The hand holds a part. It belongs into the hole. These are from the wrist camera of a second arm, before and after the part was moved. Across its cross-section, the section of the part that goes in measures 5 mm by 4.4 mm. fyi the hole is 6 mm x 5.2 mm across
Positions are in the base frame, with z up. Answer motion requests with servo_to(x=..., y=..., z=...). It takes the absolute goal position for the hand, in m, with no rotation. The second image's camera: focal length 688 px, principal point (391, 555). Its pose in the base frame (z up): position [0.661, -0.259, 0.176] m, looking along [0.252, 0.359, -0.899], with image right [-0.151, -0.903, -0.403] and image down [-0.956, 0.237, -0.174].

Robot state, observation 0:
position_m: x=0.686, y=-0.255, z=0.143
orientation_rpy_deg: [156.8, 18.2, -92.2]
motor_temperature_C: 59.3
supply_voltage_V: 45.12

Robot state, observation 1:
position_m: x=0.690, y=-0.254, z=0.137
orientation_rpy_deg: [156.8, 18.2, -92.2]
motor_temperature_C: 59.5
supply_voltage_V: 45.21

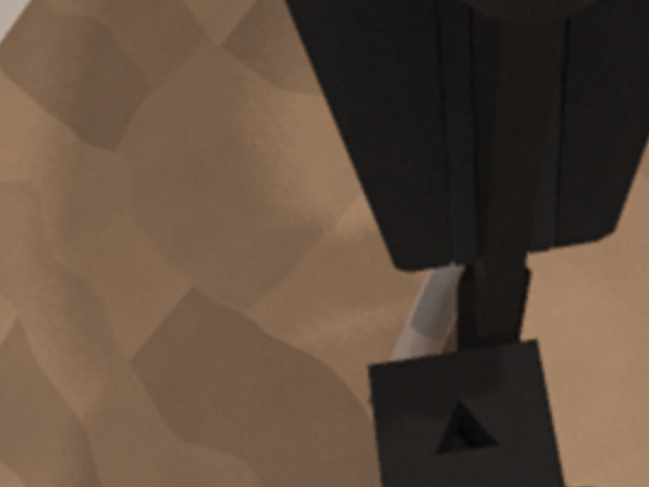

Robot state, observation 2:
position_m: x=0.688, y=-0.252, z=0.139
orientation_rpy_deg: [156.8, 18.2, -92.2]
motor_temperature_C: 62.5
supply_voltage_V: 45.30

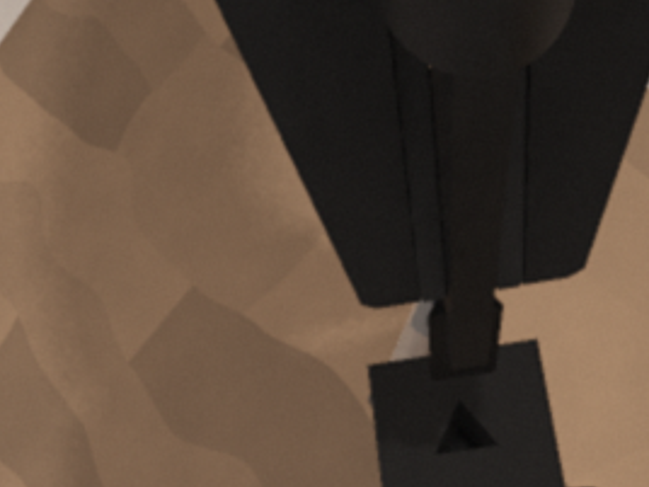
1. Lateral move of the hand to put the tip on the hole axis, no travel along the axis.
servo_to(x=0.687, y=-0.252, z=0.139)
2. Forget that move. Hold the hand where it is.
servo_to(x=0.688, y=-0.252, z=0.139)
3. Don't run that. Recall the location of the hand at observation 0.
x=0.686, y=-0.255, z=0.143
